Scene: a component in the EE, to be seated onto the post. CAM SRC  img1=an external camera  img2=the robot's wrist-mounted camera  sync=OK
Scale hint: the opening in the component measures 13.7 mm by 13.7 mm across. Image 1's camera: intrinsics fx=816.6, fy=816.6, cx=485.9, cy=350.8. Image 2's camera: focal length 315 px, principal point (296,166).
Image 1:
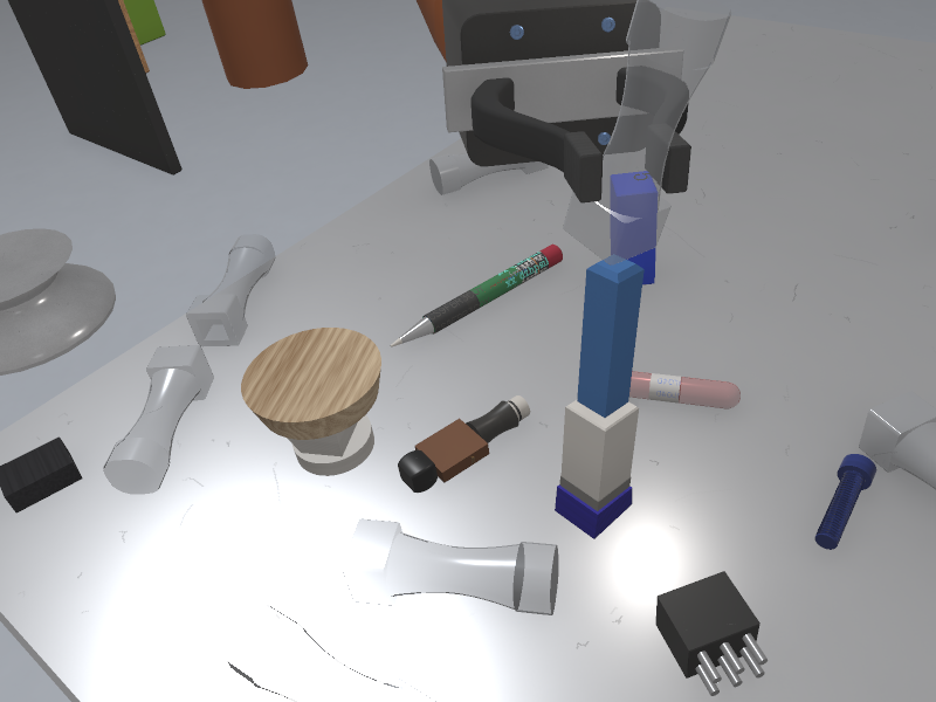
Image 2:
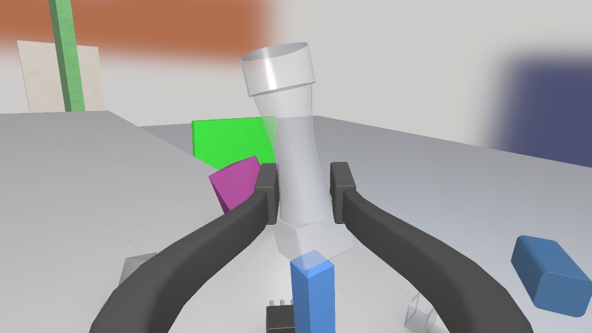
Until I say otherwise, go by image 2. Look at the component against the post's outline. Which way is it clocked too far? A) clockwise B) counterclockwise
A
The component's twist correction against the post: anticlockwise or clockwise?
The twist correction is anticlockwise.
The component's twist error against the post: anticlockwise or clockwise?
The twist error is clockwise.
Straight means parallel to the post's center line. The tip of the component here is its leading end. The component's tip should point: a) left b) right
a
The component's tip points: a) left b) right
b
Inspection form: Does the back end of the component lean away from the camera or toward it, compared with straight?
The back end leans 9° away from the camera.
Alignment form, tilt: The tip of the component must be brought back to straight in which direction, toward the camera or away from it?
The tip must be brought back 9° away from the camera.
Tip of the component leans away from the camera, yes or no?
No
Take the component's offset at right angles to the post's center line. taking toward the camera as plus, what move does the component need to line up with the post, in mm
-4 mm
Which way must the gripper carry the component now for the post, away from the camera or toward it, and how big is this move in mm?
Away from the camera, 4 mm.
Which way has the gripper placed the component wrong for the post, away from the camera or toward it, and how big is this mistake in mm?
Toward the camera, 4 mm.
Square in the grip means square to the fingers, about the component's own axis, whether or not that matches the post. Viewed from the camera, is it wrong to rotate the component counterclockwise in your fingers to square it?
Yes
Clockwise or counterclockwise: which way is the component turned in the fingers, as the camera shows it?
counterclockwise
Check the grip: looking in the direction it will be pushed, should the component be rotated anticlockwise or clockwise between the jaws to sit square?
It should be rotated clockwise between the jaws.
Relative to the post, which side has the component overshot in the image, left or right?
Right
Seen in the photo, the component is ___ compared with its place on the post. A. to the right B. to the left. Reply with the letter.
A
